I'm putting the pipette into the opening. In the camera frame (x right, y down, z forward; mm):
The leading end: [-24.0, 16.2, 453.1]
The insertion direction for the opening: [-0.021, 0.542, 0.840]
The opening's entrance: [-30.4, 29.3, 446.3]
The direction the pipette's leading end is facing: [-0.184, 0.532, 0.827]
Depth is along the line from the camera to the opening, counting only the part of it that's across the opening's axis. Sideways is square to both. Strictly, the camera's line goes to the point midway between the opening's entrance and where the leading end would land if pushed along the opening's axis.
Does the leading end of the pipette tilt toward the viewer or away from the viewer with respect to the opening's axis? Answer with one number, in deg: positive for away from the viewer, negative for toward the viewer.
1

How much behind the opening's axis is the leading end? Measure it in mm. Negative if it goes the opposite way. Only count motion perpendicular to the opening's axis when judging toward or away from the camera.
14.1

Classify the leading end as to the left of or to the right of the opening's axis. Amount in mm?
7.5 mm right

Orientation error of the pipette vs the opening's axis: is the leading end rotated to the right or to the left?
left
